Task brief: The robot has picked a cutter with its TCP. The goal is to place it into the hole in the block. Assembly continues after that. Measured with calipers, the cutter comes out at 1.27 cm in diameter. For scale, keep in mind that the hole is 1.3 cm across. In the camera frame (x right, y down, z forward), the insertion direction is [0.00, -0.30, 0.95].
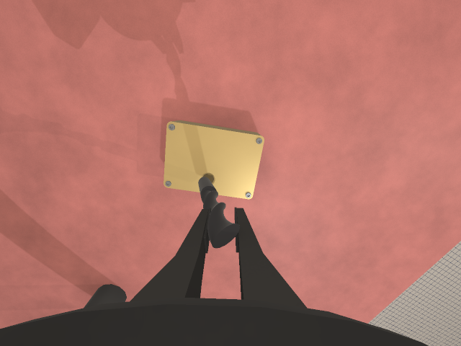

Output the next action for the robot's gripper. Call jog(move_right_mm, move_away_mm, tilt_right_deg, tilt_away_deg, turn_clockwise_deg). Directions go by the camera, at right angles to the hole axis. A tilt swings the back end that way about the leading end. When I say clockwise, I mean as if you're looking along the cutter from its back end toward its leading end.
jog(2.6, -0.5, -6, 15, 0)

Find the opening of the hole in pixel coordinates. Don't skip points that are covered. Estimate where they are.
[208, 179]

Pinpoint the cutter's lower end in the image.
[204, 182]

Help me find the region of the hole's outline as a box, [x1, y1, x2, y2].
[202, 173, 213, 184]

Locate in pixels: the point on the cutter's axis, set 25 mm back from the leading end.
[205, 186]

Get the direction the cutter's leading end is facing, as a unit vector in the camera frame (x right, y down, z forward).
[-0.19, -0.10, 0.98]

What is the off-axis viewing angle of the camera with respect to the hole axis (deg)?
20

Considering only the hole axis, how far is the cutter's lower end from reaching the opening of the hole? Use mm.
Hard to tell from this far: roughly 1 to 24 mm. A closer look would help.

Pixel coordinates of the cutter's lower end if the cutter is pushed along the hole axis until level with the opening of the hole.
[205, 178]
